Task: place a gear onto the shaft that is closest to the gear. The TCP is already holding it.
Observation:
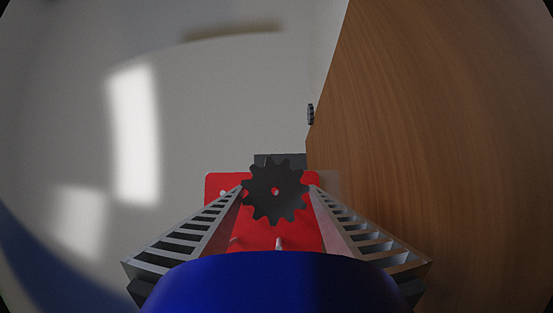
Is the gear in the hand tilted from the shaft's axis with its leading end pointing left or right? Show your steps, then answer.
Leading end at [274, 191]
10 mm back along its center line: [276, 190]
If it were straight, that would be at [273, 190]
The difference has a component of 2.4 px right
At about 1.42 px/mm, that's 2.4 / 1.42 = 1.7 mm
Its tail end leans asin(1.7 / 10) = 10° that way, so its leading end points left
Final answer: Left
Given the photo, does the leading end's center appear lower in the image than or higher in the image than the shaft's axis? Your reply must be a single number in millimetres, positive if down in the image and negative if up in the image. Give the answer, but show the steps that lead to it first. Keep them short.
Leading end at [274, 191], shaft at [277, 193]
Gap along the axis ≈ 37.7 mm
Pushed straight on, it lands at [275, 195]
Its miss has a component of 2.6 px down in the image
Scale that way ≈ 1.04 px/mm
Offset = 2.6 / 1.04 = 2.5 mm
Final answer: +2.5
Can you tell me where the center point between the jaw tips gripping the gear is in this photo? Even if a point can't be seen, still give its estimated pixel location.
[276, 189]
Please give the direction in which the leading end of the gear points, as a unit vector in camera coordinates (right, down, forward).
[-0.15, 0.26, 0.95]
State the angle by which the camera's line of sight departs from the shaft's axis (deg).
5 degrees
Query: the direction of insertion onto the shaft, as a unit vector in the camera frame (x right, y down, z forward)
[0.02, 0.28, 0.96]
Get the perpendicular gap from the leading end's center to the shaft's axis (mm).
3.4 mm
